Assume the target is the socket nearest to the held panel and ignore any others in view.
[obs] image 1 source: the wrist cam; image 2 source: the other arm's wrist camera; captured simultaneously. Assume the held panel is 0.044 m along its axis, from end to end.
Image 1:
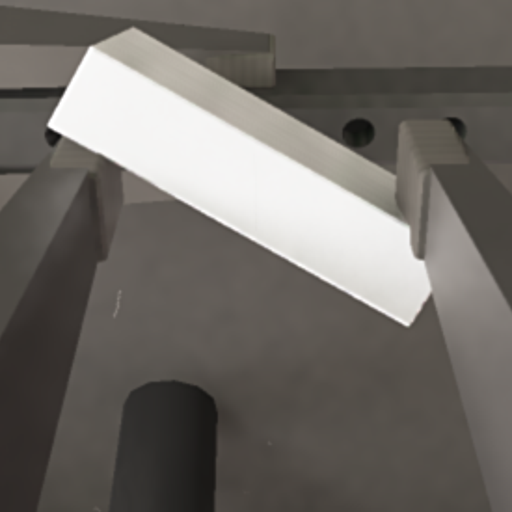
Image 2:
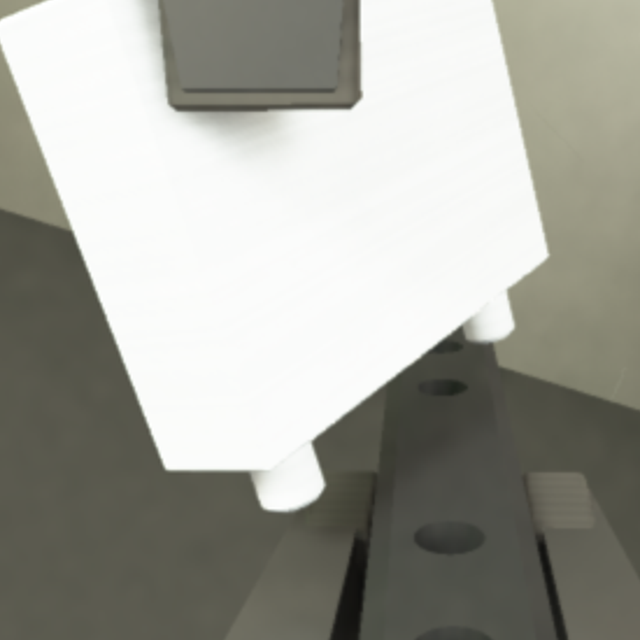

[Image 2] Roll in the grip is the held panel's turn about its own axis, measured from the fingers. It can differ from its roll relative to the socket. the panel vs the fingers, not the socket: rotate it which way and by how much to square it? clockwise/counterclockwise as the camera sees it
counterclockwise, 31°

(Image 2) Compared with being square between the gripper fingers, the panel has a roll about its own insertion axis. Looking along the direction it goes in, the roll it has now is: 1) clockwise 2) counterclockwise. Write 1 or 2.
1

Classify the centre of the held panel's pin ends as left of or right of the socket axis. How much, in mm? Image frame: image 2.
Left, 4 mm

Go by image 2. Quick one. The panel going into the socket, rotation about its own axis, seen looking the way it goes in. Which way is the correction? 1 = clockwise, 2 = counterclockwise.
2

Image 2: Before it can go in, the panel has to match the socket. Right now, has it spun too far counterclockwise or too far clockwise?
clockwise

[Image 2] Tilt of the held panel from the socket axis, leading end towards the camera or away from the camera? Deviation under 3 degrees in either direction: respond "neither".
neither

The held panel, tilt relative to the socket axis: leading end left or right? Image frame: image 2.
Right

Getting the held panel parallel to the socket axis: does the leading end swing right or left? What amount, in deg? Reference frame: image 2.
Left, 15 degrees
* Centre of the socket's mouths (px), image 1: x=254, y=134
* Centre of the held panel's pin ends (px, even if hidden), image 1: x=253, y=126
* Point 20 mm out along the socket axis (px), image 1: x=254, y=185
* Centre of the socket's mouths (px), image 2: x=445, y=449
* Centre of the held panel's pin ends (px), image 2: x=406, y=406
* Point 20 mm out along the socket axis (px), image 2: x=446, y=268
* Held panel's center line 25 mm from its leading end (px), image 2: x=340, y=176
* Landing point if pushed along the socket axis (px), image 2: x=407, y=449
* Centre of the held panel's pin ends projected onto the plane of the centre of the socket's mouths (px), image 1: x=253, y=115

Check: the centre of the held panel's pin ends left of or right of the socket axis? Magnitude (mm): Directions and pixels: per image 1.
0 mm

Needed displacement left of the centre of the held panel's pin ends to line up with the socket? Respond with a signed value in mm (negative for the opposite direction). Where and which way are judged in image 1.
0

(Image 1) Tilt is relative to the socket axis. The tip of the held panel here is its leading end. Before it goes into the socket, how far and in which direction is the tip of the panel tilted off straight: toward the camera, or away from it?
15° away from the camera
